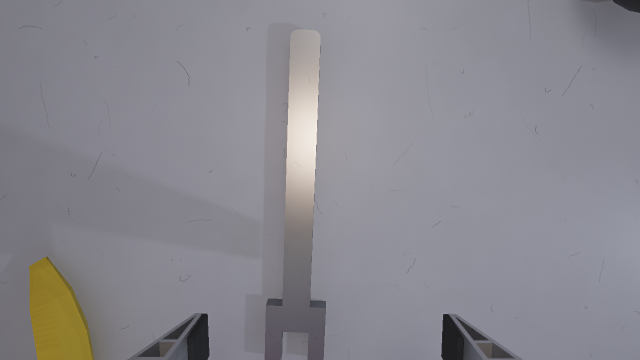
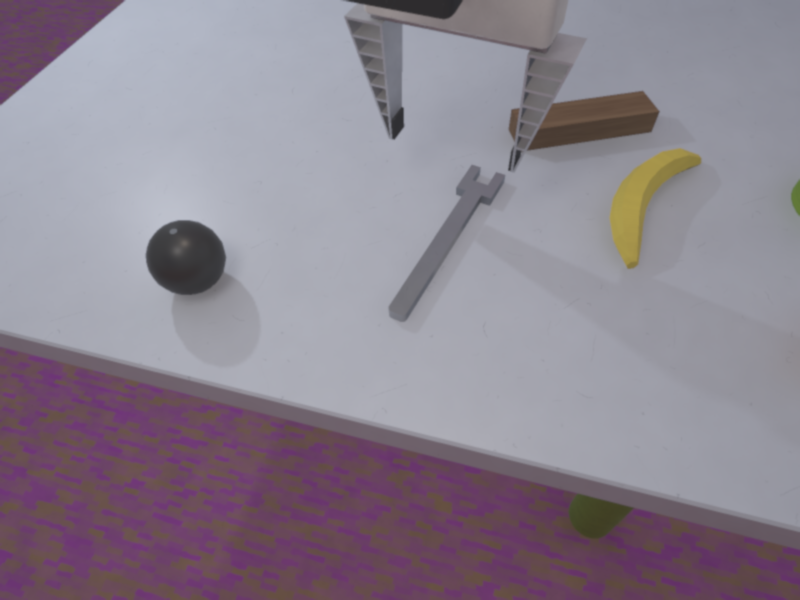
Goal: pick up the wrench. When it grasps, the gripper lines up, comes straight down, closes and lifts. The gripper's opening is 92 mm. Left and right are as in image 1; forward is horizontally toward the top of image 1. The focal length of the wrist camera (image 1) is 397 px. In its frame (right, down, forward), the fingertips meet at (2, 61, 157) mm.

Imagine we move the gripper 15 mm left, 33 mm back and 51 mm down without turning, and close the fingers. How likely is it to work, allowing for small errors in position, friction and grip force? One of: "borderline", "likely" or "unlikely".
borderline

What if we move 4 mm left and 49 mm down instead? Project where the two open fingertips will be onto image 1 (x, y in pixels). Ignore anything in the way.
(229, 284) and (407, 284)
